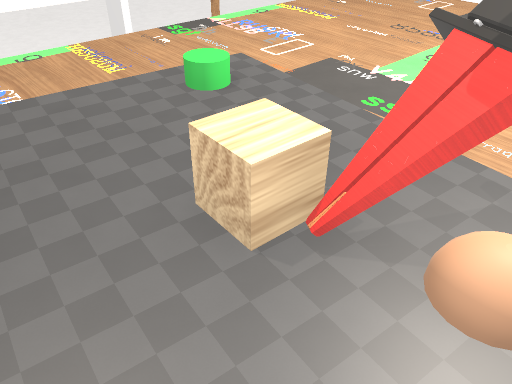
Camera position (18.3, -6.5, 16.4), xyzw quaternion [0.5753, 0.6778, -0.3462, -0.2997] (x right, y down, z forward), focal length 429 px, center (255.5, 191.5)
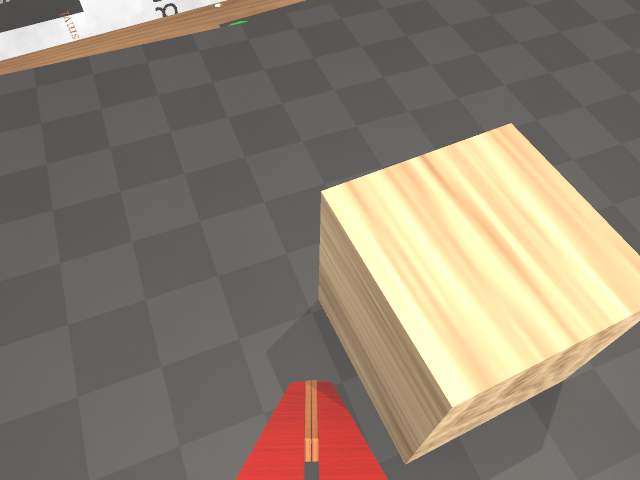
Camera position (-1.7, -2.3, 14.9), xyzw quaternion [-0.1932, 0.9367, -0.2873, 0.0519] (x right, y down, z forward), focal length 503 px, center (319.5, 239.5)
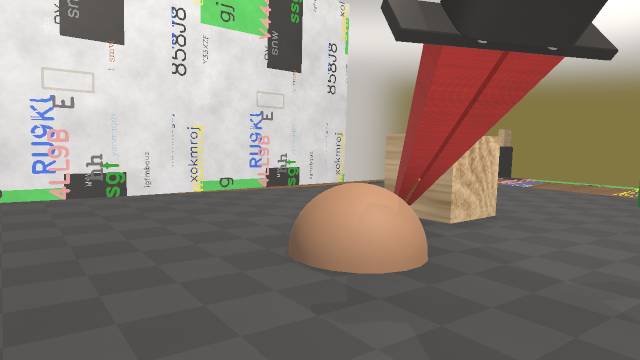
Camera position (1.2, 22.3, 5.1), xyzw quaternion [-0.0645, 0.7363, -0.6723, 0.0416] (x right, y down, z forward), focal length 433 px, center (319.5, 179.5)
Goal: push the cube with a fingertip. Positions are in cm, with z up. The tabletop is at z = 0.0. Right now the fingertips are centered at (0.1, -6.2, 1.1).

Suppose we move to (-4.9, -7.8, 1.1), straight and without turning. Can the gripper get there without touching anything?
No

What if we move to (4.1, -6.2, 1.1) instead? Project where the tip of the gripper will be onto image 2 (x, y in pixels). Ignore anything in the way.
(184, 334)
